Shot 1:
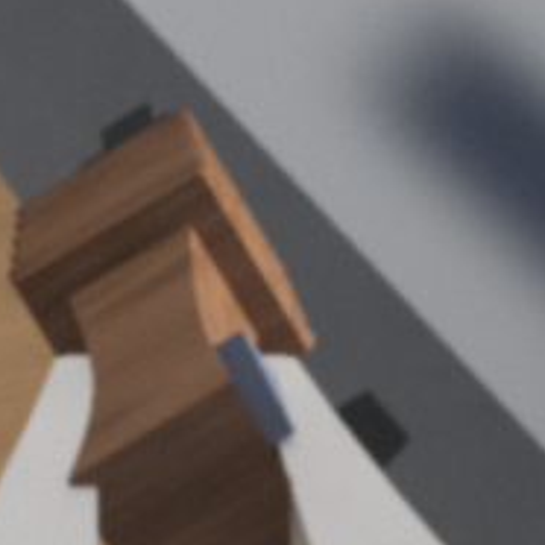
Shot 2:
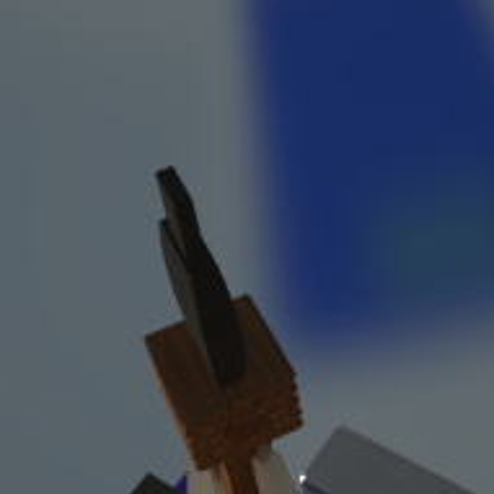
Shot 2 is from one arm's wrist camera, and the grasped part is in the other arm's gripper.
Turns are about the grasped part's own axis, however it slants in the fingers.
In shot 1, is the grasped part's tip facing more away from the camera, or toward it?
Away
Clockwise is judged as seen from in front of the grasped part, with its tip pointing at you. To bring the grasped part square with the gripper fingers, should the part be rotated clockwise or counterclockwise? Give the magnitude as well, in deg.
Counterclockwise, 31°
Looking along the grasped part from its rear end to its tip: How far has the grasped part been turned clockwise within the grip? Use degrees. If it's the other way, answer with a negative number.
-31
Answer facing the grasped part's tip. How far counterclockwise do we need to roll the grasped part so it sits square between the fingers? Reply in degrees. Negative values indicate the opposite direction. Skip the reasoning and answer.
31
